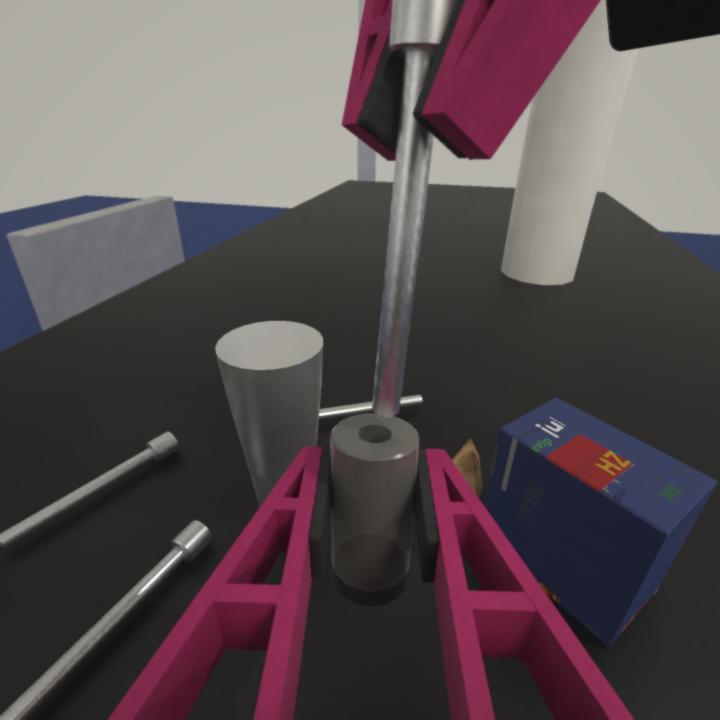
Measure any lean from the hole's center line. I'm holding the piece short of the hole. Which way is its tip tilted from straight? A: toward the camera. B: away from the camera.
B
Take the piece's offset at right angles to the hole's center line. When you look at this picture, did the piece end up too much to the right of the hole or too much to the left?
right
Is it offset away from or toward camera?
Away
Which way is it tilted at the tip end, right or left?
left
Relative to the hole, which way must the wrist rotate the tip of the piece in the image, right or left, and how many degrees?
Right, 3 degrees
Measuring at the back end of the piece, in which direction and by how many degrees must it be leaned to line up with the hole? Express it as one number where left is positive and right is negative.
+3°
